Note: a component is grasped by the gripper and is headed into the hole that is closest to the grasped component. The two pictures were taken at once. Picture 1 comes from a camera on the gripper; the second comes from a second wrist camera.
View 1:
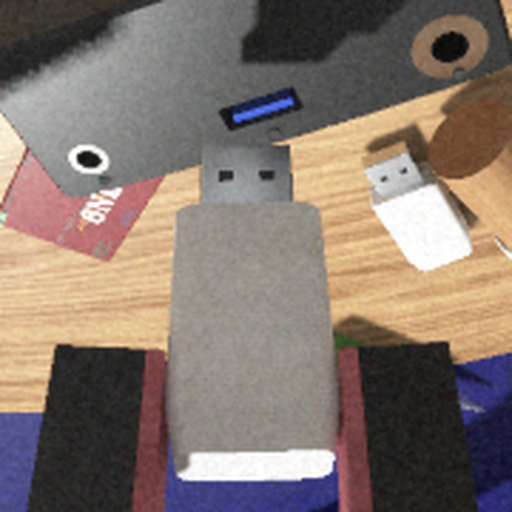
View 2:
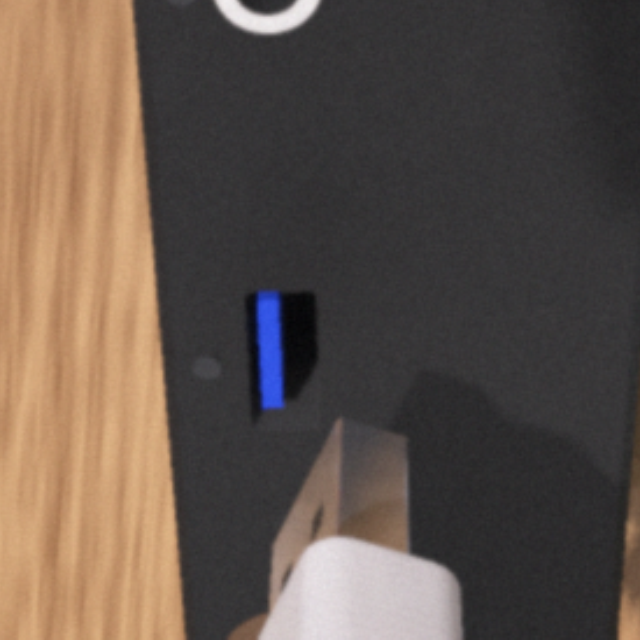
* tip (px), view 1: (245,156)
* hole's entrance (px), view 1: (260,109)
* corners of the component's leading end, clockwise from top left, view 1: (201,145), (290,143), (289,165), (202,167)
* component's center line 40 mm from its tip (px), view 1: (252,420)
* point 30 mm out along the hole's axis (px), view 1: (264,265)
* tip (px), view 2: (338,491)
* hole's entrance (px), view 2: (283,362)
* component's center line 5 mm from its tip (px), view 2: (337,553)
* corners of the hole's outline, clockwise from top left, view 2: (243,292), (316,291), (320,429), (251,431)
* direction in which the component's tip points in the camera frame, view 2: [0.05, -0.48, 0.88]
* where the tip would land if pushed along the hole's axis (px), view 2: (334,350)
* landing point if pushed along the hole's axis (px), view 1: (245,95)

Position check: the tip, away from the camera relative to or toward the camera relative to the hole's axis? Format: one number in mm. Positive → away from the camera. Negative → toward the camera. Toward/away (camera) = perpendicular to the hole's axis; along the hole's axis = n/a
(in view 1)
-3

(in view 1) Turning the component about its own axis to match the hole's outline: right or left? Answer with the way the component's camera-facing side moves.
left

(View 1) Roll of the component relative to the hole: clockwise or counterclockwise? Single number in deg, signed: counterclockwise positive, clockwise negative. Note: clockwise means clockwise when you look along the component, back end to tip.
-22

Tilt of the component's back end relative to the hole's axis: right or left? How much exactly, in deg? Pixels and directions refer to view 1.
right, 1 deg

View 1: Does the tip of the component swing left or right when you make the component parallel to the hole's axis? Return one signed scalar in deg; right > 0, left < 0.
1

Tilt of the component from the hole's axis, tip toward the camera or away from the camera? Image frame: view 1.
toward

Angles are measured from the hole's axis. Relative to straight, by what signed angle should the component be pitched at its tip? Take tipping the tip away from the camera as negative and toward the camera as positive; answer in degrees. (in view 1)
-2°

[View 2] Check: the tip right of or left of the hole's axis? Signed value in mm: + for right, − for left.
4

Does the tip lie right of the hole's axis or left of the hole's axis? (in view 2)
right
